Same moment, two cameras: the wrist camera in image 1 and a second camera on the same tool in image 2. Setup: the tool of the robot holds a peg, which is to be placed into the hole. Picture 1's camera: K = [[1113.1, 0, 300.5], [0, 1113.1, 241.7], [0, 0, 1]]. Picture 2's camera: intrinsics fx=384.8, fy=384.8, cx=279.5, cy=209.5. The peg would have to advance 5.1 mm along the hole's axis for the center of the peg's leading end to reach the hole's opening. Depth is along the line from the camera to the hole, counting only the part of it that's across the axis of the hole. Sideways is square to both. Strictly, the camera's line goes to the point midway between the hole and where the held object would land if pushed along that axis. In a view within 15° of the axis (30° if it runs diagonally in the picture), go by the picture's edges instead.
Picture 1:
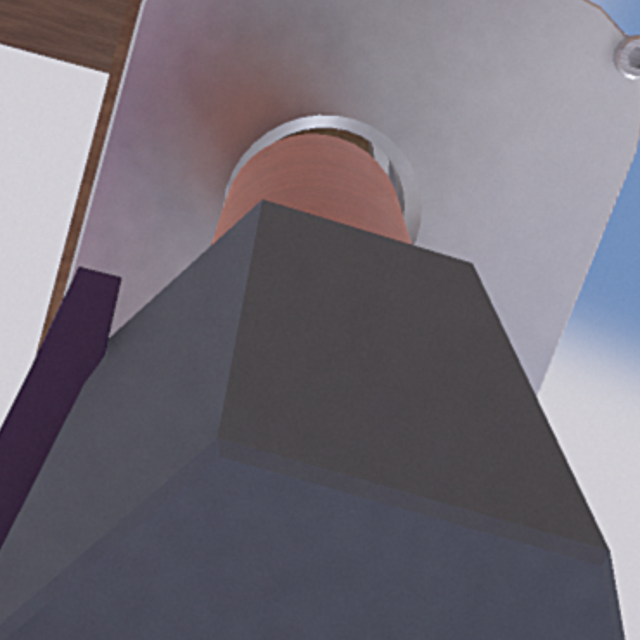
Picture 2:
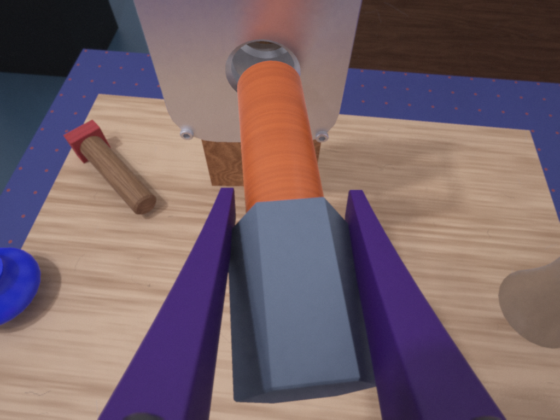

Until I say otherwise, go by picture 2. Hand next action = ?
Tilt the peg's back end 7 degrees left, pivoting on its tip. Move the peg 2.3 mm left. Then push it straight in.
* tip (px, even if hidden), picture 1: x=312, y=217
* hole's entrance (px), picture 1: x=322, y=214
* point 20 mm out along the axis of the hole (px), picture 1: x=342, y=263
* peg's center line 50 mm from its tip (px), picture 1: x=311, y=364
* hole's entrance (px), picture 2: x=262, y=73
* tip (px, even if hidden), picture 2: x=269, y=84
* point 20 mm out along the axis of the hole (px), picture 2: x=261, y=114
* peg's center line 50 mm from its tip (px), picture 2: x=285, y=205
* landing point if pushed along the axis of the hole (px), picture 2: x=269, y=74
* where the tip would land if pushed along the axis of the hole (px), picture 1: x=307, y=206
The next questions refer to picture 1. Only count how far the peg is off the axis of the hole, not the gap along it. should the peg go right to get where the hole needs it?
yes
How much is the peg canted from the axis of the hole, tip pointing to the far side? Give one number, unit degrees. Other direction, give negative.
4
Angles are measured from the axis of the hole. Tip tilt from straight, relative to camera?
4° away from the camera.
